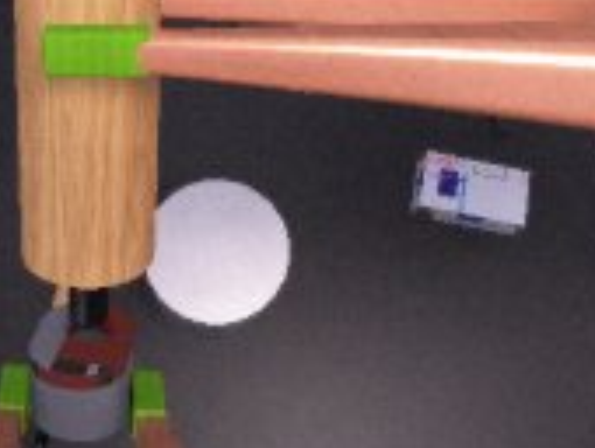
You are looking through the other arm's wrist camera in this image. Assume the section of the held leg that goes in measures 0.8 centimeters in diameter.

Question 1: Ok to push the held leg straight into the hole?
Yes. It's lined up and straight, so guide it straight in.
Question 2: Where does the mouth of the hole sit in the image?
[88, 327]
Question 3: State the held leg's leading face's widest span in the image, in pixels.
38 px
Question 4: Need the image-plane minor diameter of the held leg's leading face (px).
22 px
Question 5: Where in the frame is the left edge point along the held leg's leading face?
[69, 318]
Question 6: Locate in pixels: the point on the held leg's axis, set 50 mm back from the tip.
[87, 84]
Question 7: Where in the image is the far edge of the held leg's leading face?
[88, 307]
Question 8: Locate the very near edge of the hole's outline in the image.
[88, 339]
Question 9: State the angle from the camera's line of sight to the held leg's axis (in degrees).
54°
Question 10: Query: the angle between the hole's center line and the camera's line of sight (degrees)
54°
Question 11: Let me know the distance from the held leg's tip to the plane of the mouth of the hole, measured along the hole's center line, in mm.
2.2 mm
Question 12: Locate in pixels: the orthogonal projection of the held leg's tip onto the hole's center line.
[88, 318]
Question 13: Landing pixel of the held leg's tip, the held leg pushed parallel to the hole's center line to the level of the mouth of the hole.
[88, 327]
